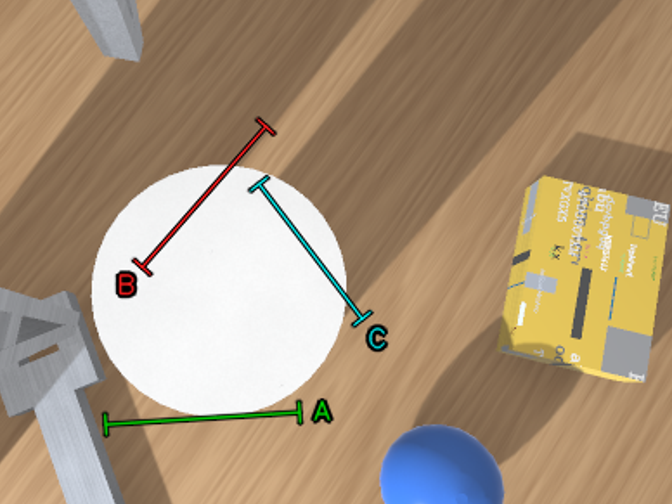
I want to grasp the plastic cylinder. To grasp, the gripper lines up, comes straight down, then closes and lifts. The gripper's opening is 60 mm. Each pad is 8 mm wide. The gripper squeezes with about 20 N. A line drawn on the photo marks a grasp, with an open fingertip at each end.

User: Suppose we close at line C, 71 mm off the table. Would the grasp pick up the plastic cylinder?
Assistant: No
